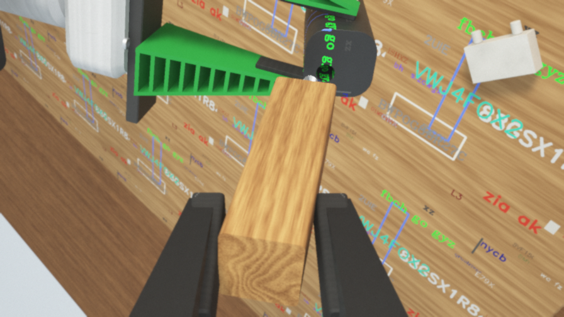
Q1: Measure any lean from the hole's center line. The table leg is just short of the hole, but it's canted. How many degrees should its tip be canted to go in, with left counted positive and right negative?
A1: +6°

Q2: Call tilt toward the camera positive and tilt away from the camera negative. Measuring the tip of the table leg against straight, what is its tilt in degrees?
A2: -2°

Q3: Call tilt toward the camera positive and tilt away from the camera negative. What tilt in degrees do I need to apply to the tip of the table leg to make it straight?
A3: +2°

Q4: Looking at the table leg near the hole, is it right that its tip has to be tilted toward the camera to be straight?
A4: Yes

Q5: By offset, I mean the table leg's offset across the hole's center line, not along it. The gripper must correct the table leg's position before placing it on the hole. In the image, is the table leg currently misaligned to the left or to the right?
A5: To the left

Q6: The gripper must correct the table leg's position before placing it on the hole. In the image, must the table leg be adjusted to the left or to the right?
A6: To the right
